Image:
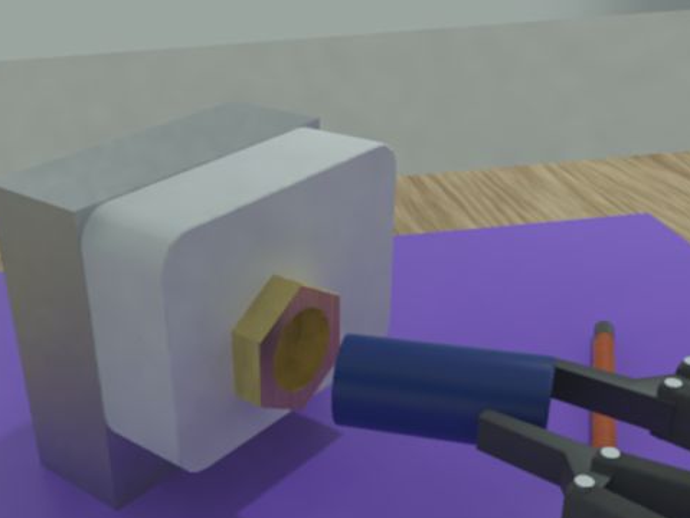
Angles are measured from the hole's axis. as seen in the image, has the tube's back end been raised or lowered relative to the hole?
it's been raised.

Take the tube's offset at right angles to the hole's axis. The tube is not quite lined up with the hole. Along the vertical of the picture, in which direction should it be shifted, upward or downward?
Upward

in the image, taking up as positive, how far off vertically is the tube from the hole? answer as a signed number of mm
-4 mm

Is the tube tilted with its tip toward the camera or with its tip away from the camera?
It's tilted 17° with its tip toward the camera.

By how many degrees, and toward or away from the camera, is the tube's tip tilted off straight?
17 degrees, toward the camera.

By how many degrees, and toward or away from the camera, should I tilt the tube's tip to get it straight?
17 degrees, away from the camera.

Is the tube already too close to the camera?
Yes
